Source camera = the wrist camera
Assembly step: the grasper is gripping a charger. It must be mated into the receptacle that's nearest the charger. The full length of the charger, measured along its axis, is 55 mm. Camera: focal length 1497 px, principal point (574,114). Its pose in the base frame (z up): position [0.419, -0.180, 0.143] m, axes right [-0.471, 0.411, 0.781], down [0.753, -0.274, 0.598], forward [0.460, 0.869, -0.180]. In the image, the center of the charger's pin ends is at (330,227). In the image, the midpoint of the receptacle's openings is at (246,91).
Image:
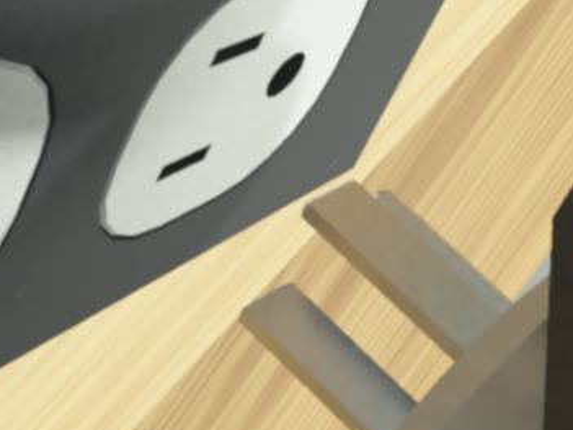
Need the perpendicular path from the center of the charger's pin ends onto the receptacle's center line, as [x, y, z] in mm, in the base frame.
[-3.7, 2.7, 0.0]

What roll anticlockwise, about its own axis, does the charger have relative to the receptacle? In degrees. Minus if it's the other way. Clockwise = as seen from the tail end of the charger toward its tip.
1

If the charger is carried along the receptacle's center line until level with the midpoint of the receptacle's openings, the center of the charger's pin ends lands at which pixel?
(212,131)

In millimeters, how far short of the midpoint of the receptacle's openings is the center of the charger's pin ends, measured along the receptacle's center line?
13.6 mm

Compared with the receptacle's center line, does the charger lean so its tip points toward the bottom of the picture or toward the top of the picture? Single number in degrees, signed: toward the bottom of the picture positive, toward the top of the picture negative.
-4

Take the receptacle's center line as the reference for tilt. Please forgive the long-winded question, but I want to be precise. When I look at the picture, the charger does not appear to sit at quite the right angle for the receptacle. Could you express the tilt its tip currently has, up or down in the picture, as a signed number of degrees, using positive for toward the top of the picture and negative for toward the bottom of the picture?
+4°

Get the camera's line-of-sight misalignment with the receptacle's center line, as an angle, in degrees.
69°

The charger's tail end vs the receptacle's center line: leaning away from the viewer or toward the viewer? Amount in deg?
Toward, 1°

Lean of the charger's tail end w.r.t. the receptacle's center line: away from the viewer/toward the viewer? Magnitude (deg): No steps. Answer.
Toward, 1°

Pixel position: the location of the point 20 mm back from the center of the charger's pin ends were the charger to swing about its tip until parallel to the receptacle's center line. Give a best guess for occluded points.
(510,375)

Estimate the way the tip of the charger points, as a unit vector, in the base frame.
[-0.05, 0.05, -1.00]

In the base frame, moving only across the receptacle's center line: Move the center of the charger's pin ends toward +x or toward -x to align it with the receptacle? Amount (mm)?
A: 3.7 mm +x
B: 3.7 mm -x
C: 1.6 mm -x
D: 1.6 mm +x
B

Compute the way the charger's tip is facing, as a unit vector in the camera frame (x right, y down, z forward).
[-0.74, -0.65, 0.20]

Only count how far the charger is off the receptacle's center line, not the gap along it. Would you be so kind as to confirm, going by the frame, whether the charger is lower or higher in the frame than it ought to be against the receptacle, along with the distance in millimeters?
Lower, 4.6 mm

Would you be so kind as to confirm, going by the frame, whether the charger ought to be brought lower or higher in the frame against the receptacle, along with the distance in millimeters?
Higher, 4.6 mm

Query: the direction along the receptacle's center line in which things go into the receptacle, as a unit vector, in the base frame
[0.00, 0.00, -1.00]

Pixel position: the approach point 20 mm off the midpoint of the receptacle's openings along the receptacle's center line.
(420,231)

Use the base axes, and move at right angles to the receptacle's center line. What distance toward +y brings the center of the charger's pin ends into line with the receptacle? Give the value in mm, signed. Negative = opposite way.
2.7
